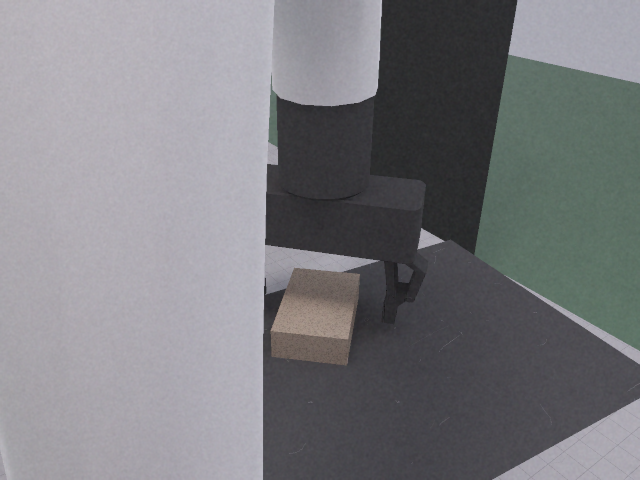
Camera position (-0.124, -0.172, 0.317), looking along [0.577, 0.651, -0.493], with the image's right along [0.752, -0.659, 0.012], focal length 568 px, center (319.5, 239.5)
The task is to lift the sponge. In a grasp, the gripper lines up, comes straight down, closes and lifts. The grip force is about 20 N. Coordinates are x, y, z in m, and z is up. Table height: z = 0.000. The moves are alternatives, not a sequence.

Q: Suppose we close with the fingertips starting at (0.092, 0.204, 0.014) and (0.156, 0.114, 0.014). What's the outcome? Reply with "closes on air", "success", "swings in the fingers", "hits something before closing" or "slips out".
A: hits something before closing

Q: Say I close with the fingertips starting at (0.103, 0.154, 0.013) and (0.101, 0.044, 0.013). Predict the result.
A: It slips out as the fingers close.

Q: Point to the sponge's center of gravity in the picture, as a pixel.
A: (318, 312)

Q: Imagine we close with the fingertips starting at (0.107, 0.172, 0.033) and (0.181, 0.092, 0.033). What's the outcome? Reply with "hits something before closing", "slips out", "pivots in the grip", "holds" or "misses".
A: misses

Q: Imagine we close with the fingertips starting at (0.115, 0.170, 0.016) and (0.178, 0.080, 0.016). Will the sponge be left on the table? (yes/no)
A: no

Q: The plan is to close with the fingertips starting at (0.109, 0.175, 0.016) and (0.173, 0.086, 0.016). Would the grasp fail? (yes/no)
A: no

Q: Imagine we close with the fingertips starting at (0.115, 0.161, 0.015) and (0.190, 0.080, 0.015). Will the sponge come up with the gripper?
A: Yes

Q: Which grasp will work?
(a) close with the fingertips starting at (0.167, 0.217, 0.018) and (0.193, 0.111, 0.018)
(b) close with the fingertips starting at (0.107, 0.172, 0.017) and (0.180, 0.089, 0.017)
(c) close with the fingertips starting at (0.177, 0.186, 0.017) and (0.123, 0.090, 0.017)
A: (b)

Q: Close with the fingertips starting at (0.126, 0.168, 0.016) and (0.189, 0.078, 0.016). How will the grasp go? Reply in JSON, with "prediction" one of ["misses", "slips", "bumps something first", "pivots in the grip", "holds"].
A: {"prediction": "holds"}

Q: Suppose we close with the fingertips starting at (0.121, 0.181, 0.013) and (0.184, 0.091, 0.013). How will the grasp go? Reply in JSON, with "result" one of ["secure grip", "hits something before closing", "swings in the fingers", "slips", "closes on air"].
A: {"result": "secure grip"}
